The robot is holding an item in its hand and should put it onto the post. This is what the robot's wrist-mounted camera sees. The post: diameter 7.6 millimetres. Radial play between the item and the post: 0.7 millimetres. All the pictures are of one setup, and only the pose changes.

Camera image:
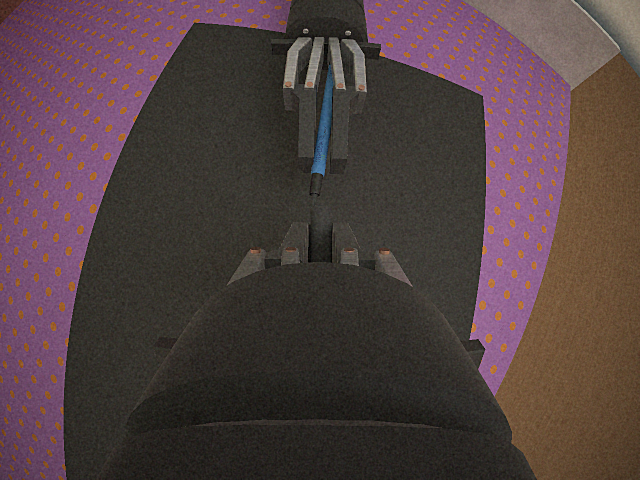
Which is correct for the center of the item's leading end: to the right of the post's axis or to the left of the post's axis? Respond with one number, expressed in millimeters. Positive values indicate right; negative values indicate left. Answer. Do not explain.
5.4
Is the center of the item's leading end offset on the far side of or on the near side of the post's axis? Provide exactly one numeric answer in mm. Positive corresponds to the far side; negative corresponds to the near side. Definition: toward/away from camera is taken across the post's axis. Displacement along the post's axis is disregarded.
-5.6
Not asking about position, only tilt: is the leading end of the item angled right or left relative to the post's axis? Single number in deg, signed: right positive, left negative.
-8
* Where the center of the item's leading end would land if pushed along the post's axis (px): [321, 206]

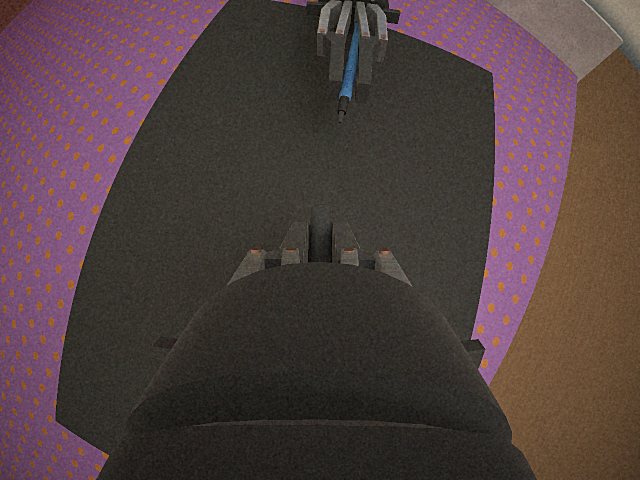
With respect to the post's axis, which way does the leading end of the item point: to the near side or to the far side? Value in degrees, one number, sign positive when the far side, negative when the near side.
5
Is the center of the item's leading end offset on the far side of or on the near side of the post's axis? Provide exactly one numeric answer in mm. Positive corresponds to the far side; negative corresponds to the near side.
-3.4
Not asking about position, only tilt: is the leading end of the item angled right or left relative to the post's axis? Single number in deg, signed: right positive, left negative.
-10
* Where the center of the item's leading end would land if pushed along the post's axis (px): [339, 119]

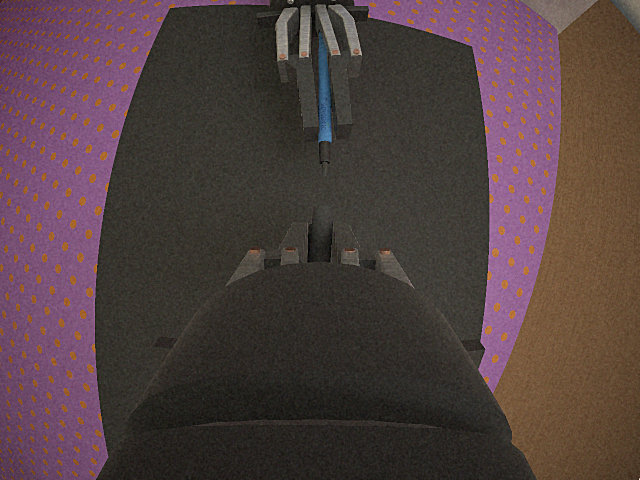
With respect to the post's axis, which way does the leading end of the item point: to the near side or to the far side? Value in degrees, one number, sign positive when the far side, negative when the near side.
9
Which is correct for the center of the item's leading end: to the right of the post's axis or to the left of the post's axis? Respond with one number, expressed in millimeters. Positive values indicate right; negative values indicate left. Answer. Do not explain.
-0.5
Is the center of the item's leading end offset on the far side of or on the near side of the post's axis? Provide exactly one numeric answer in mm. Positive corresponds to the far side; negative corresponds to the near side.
-1.3
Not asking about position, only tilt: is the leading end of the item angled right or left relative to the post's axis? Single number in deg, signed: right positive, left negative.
4
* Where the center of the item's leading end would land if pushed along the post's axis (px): [323, 175]

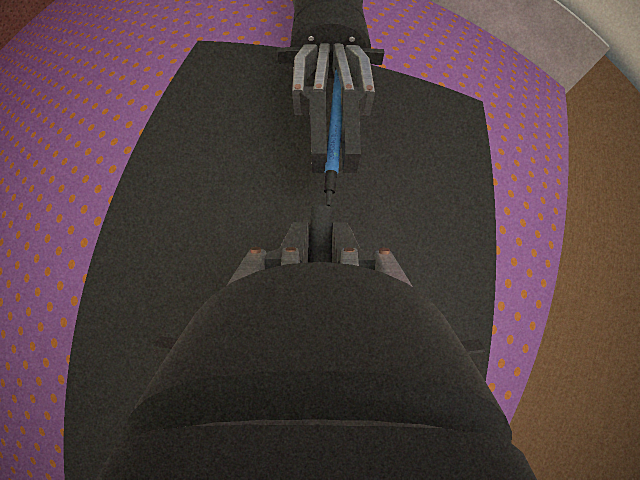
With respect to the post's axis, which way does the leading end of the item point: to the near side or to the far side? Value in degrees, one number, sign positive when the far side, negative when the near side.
-5
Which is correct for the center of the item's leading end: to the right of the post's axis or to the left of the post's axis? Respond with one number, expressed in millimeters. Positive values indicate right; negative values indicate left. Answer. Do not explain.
-4.0
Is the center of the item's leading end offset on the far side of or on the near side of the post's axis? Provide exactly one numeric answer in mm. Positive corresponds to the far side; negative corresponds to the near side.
0.2
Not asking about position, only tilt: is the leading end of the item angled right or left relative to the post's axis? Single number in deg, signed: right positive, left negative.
-5
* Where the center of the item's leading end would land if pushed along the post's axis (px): [321, 204]

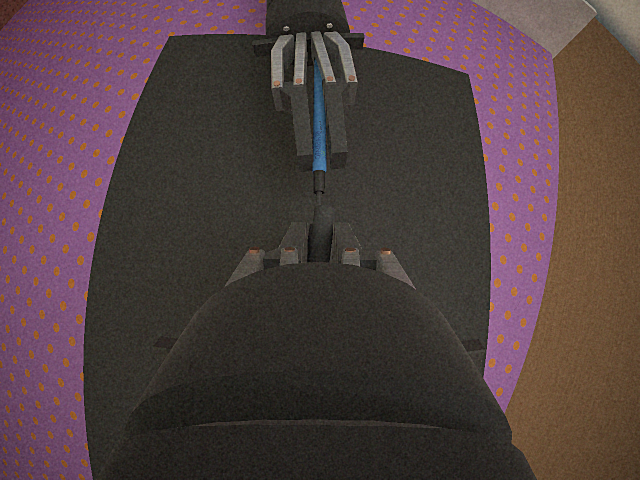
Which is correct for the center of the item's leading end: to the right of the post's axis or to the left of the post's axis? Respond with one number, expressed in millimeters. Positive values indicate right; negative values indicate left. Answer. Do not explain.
3.8
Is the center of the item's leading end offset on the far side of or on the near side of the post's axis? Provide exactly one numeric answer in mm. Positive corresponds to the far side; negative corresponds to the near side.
1.0
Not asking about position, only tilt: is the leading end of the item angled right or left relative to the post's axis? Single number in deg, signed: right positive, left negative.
7
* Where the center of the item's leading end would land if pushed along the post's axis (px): [325, 207]

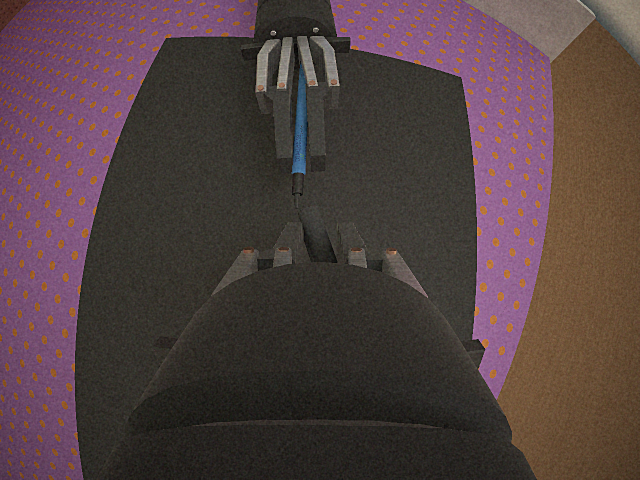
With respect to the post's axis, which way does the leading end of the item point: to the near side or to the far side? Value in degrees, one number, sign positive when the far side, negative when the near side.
0
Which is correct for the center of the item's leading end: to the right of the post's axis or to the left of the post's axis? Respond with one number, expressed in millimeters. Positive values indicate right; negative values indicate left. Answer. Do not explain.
6.9
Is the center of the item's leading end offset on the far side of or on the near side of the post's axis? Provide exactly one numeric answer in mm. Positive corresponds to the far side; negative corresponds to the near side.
-4.8
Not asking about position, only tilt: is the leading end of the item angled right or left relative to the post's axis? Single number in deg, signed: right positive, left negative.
-21
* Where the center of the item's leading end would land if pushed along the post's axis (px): [307, 206]

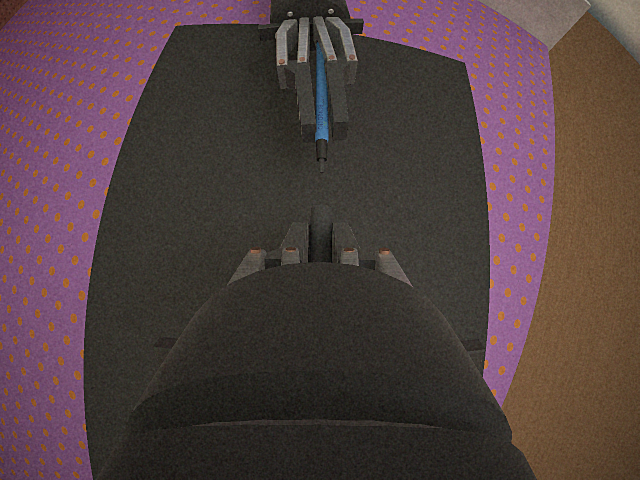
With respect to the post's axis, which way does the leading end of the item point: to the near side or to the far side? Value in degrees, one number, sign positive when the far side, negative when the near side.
0
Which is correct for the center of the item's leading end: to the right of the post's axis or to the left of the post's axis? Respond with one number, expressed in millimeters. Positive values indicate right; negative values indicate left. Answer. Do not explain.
0.0
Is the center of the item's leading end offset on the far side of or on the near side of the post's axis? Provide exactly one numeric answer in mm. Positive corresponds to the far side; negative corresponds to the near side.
0.0
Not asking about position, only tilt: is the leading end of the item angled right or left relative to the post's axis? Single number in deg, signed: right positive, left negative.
0
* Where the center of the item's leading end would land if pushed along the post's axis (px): [321, 172]
